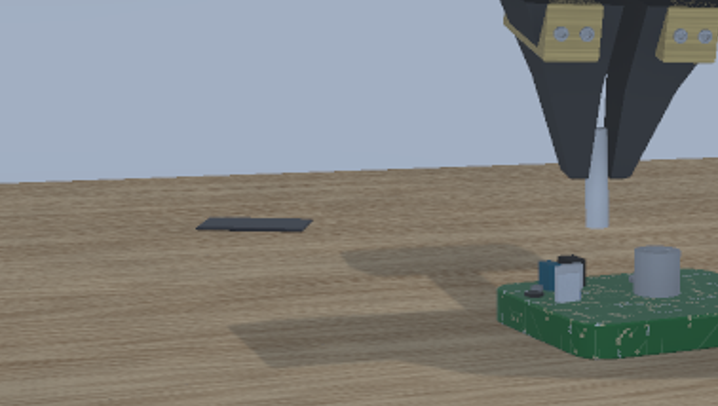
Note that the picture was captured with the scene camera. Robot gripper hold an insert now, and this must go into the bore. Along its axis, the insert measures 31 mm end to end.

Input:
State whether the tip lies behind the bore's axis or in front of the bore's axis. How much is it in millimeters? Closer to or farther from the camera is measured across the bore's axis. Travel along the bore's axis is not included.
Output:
Hard to tell from this view: probably between 7.0 mm behind and 22.0 mm behind. A closer look or another angle would help.
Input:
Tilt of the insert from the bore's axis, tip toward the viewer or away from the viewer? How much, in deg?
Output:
1 degree away
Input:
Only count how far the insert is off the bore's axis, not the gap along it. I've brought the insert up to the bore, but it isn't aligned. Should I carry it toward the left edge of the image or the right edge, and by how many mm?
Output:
The right edge, 19.0 mm
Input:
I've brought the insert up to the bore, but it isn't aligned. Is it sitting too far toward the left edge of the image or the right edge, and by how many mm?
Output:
The left edge, 19.0 mm
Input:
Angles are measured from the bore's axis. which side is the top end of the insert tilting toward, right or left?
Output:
left
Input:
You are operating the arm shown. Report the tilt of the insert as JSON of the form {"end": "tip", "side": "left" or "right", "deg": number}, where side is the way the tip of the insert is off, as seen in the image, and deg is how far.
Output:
{"end": "tip", "side": "right", "deg": 2}
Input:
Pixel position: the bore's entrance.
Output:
(657, 249)
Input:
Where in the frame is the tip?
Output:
(597, 226)
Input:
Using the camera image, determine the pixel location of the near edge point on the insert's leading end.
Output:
(597, 228)
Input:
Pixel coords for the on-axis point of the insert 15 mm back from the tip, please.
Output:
(596, 179)
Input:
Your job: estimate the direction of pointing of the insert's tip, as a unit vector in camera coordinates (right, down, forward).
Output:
[0.00, 0.97, 0.25]
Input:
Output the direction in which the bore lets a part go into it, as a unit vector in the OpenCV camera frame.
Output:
[-0.03, 0.97, 0.24]
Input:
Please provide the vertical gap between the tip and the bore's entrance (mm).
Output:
5.3
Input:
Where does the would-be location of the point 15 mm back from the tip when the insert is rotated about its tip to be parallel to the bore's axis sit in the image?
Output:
(598, 179)
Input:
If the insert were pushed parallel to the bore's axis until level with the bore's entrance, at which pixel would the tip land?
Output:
(597, 243)
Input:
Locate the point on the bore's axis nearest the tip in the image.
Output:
(657, 233)
